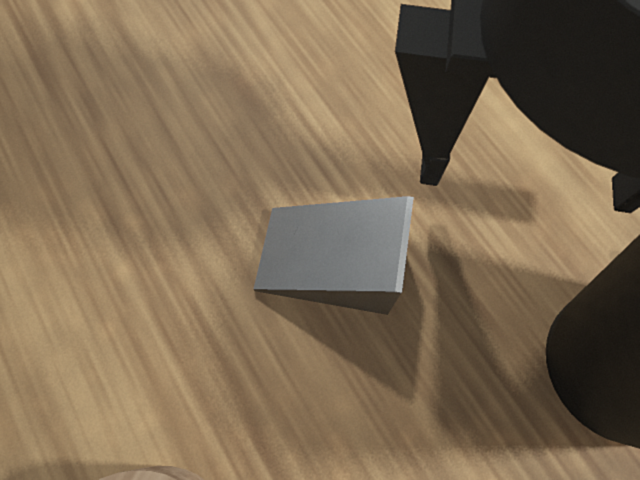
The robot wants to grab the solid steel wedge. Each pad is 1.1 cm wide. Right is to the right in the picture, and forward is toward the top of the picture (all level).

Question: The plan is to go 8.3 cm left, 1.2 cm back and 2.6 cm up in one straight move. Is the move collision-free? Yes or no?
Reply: Yes
